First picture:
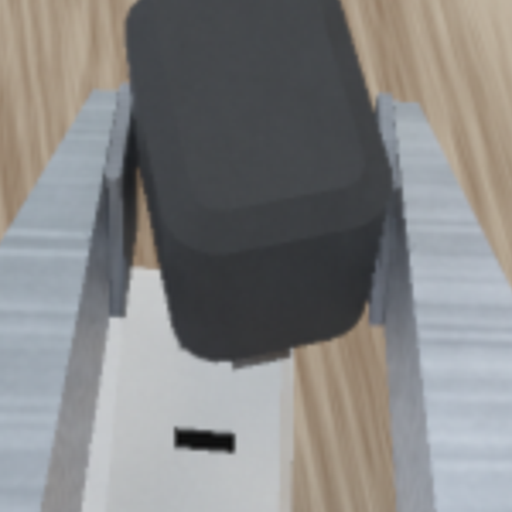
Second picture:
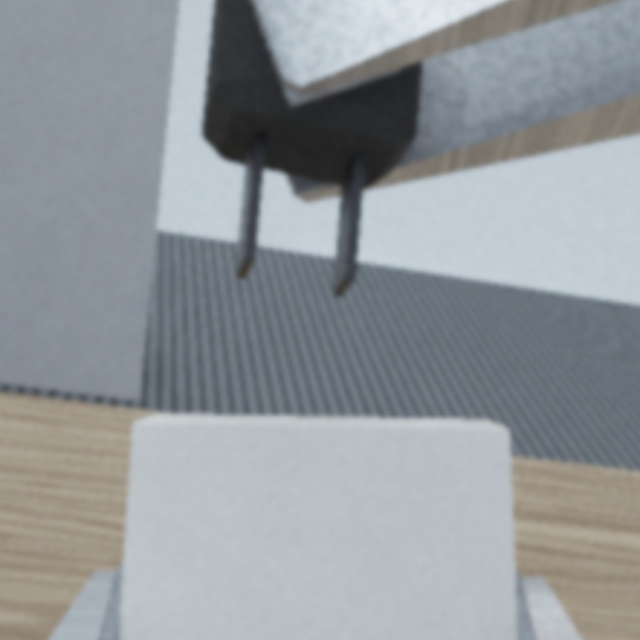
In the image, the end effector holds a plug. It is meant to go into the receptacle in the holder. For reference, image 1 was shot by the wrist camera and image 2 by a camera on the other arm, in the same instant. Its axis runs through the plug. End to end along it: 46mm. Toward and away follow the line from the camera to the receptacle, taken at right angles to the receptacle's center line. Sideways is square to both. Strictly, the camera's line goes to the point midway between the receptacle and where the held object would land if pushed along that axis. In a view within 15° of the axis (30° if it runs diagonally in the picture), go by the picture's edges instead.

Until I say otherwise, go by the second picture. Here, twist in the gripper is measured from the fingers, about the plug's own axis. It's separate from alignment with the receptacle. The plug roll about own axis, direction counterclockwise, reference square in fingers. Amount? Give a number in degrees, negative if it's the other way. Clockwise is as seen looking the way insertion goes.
14

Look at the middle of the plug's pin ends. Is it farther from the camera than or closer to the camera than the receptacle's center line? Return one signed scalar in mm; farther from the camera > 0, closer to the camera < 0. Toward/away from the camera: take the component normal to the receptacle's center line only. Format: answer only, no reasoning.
0

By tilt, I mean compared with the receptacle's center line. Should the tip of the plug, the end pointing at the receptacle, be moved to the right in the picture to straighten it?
Yes

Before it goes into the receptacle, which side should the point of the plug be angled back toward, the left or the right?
It should be angled back toward the right.

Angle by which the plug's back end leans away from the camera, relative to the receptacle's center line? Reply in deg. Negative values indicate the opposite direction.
-11

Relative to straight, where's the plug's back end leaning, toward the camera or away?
It's leaning toward the camera.

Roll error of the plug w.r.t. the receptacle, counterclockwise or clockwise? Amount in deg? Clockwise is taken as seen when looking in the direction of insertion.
counterclockwise, 14°
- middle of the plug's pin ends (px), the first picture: [247, 304]
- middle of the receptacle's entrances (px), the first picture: [207, 390]
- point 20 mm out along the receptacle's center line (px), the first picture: [239, 321]
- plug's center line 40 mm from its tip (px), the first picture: [254, 121]
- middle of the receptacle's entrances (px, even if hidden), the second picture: [291, 458]
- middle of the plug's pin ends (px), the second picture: [294, 280]
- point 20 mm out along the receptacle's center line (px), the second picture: [294, 310]
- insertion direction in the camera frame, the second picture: [0.00, 0.95, -0.30]
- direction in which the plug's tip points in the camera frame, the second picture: [-0.08, 0.99, -0.12]
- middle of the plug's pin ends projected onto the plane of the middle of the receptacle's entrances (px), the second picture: [291, 458]
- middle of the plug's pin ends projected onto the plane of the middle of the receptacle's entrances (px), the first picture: [206, 390]
